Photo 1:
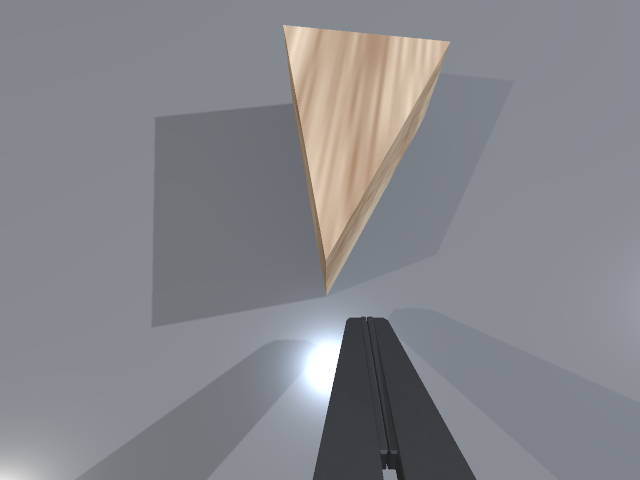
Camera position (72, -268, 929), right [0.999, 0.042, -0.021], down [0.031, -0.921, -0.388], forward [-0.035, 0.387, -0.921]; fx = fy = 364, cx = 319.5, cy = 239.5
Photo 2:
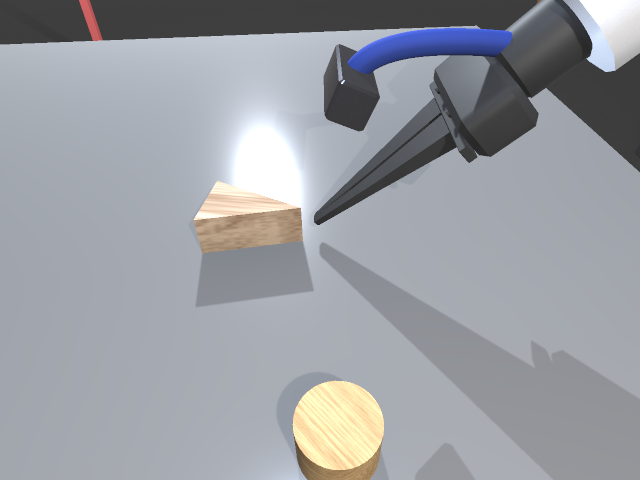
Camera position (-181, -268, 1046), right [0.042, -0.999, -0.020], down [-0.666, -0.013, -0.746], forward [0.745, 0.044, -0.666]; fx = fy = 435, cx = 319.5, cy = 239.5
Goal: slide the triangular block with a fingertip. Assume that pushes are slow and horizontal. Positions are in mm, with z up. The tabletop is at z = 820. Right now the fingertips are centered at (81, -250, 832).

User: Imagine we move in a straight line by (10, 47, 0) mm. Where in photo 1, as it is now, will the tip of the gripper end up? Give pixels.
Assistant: (396, 173)

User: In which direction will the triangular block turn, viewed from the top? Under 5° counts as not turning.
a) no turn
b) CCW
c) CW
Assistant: a

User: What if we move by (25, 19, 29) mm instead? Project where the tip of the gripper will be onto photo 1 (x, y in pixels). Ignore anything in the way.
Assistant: (501, 210)

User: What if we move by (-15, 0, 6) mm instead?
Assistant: (306, 316)
